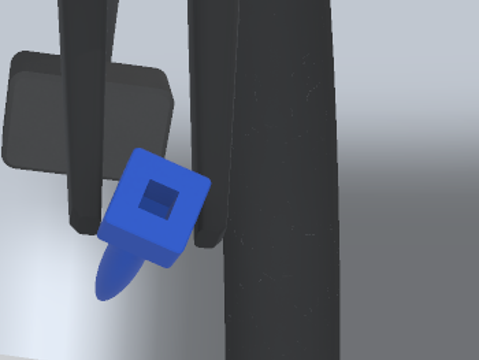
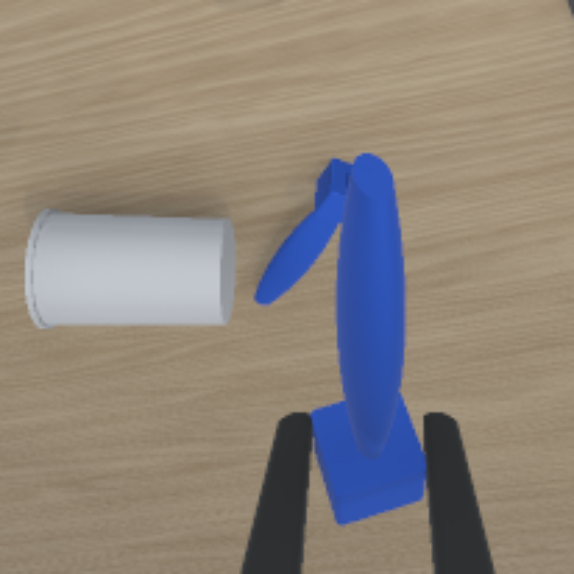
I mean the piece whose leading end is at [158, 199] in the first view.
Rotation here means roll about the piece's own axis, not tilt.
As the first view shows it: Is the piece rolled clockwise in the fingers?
Yes
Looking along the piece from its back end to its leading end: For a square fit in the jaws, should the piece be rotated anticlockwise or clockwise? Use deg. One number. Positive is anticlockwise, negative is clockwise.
-18
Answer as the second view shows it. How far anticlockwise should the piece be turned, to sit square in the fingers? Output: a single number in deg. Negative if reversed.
-18
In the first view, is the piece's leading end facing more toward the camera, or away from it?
Toward
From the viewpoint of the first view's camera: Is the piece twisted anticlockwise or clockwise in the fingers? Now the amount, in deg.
Clockwise, 18°
